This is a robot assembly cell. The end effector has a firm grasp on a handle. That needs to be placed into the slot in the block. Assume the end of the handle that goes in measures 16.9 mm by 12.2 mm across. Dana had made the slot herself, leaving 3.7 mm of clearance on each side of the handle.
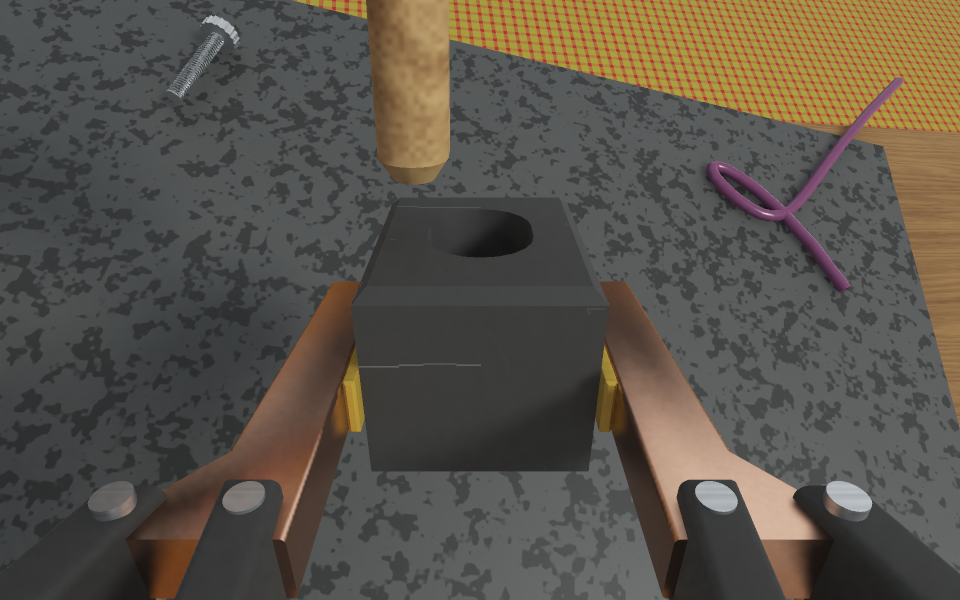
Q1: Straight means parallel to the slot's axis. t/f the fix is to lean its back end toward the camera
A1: false

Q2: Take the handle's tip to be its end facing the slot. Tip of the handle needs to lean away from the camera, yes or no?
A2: No

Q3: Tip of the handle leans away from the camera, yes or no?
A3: Yes

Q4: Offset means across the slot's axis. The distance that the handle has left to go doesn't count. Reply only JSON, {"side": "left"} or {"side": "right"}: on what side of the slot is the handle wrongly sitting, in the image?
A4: {"side": "left"}

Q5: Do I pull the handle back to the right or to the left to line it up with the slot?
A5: right
